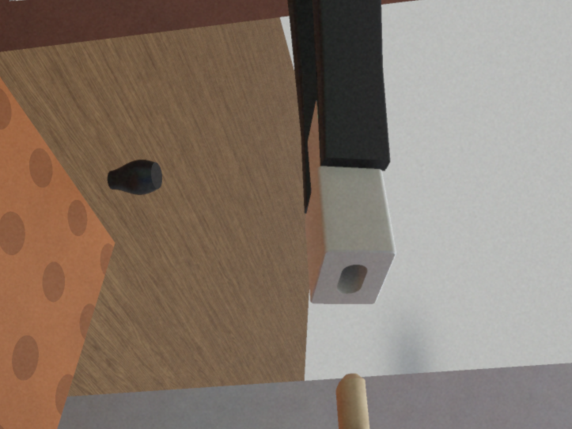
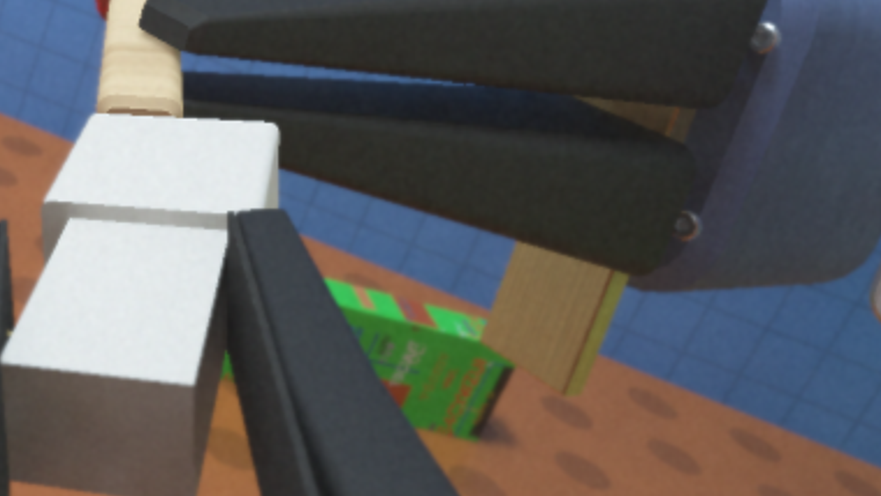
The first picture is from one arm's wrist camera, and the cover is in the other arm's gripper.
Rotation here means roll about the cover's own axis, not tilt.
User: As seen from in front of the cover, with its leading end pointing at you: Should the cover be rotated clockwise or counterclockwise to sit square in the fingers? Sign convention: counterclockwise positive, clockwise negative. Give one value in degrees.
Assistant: -0.1

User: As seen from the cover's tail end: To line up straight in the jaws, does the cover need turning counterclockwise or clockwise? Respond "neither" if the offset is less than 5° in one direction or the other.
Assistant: neither

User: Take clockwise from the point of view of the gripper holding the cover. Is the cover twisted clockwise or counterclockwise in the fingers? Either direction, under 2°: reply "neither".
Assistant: neither
